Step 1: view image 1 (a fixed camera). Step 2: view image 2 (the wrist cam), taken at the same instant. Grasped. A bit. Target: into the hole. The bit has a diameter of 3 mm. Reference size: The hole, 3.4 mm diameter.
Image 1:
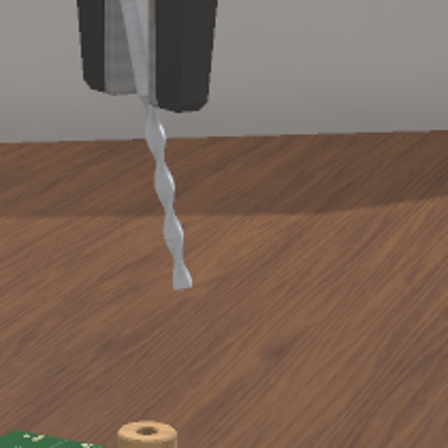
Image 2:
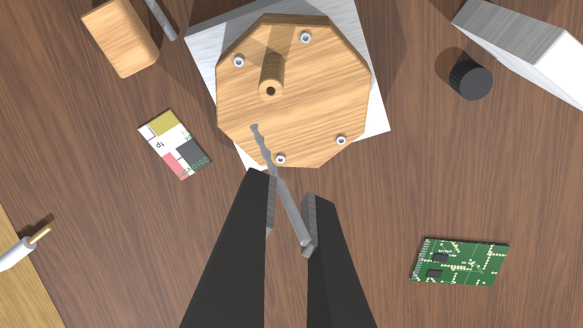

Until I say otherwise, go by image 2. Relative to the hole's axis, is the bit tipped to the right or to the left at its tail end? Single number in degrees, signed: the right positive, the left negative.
19.8
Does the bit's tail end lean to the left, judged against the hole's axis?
no
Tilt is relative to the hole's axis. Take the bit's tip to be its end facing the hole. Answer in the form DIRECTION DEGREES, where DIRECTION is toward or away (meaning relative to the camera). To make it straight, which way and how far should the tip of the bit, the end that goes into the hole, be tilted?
away 6.8
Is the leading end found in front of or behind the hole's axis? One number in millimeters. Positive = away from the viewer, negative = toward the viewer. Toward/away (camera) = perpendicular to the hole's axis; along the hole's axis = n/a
4.0
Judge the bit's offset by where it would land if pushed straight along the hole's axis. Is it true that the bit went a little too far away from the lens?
Yes
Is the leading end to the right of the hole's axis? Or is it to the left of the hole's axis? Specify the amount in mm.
left, 4.0 mm
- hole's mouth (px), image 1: (146, 430)
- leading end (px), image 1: (183, 288)
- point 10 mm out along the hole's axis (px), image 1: (147, 370)
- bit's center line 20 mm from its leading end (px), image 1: (159, 157)
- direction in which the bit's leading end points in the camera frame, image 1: [0.18, 0.97, 0.14]
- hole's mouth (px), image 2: (270, 91)
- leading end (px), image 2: (253, 125)
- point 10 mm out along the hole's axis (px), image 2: (269, 101)
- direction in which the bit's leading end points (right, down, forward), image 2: [-0.31, -0.61, 0.73]
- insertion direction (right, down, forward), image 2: [0.01, -0.50, 0.86]
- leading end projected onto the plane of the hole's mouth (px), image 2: (258, 99)
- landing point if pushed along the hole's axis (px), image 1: (181, 429)
